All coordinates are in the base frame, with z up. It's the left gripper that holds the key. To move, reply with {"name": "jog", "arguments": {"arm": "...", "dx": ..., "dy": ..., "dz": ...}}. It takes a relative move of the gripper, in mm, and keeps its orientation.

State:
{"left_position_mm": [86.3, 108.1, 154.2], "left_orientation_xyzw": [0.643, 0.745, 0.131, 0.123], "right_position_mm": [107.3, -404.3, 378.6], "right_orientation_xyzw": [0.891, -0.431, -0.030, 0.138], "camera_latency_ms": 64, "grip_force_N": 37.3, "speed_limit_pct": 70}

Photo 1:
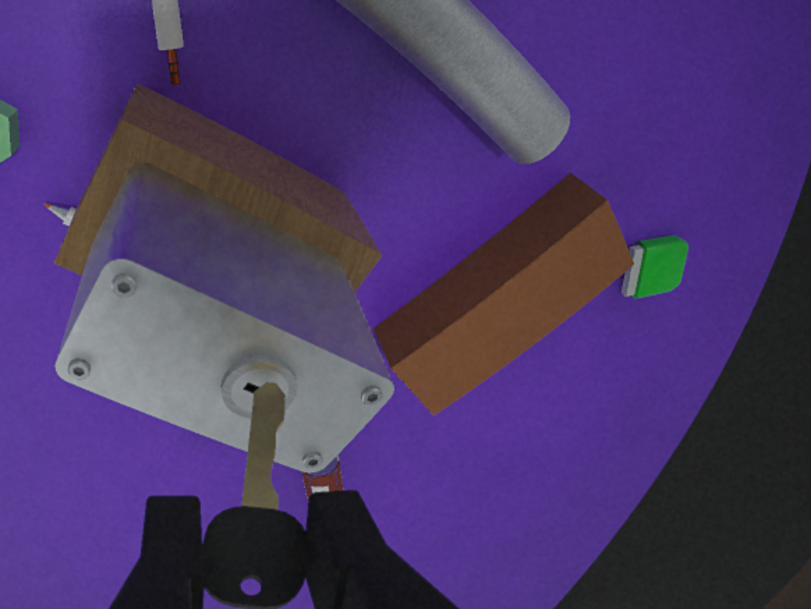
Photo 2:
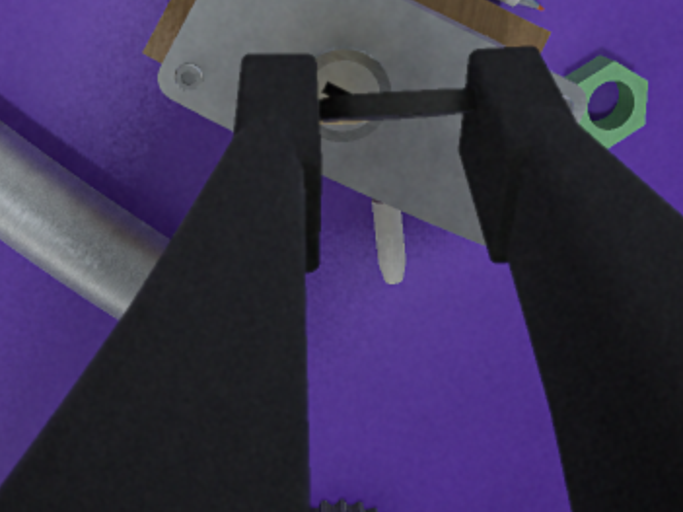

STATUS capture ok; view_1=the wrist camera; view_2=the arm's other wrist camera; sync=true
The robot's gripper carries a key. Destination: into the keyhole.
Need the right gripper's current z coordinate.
378.6

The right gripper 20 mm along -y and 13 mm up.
{"name": "jog", "arguments": {"arm": "right", "dx": 0.0, "dy": -20.0, "dz": 13.0}}

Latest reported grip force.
37.3 N
